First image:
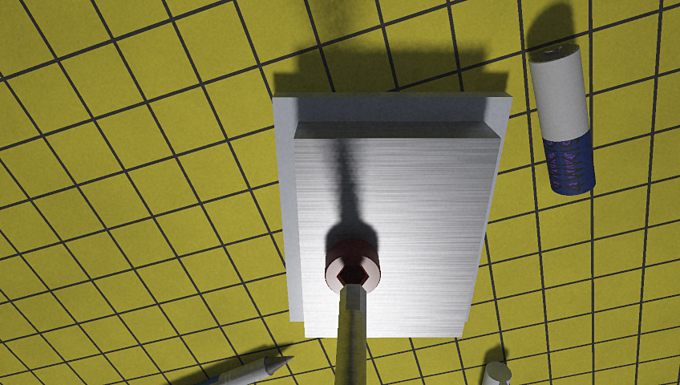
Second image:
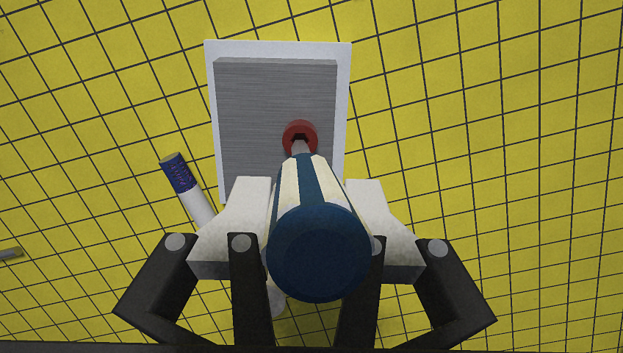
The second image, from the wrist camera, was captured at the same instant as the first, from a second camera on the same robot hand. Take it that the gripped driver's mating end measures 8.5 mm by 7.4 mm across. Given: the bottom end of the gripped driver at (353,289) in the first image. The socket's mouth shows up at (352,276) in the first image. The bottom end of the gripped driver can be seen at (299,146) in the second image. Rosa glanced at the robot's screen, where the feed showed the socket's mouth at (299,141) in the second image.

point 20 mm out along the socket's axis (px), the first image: (355,321)
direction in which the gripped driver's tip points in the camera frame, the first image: [0.05, -0.67, 0.74]
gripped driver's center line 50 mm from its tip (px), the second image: (302,165)
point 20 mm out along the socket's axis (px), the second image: (298,156)
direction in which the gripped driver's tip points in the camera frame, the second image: [-0.05, -0.23, 0.97]
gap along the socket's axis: 6.6 mm
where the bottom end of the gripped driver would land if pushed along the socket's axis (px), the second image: (300,142)
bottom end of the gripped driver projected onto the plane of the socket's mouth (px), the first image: (352,276)
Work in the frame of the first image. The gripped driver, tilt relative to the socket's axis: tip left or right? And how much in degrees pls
right, 4 degrees
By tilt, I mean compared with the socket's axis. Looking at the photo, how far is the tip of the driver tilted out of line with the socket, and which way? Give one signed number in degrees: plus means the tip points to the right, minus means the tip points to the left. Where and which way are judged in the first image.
4°
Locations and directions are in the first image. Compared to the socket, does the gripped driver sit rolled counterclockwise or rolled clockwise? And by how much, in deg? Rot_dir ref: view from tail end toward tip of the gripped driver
0 degrees
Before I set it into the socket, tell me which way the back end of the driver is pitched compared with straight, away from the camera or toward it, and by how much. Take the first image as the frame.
Away from the camera by 14°
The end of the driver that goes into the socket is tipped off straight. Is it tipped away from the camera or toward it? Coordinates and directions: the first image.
toward
